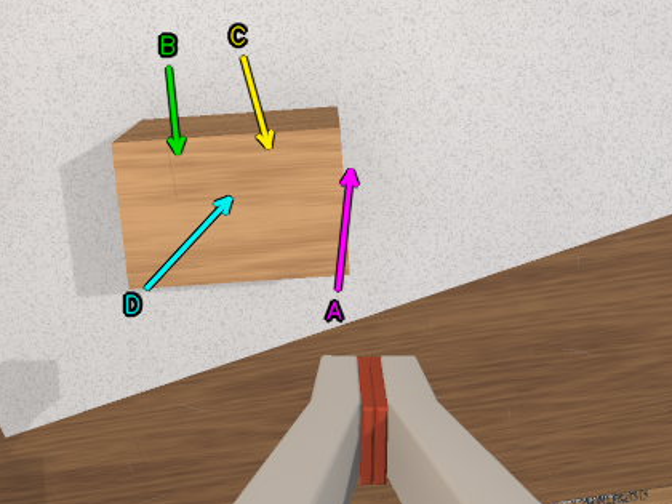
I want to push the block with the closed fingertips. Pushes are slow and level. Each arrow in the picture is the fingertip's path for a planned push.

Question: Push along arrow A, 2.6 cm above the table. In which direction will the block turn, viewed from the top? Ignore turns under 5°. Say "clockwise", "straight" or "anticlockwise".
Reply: anticlockwise
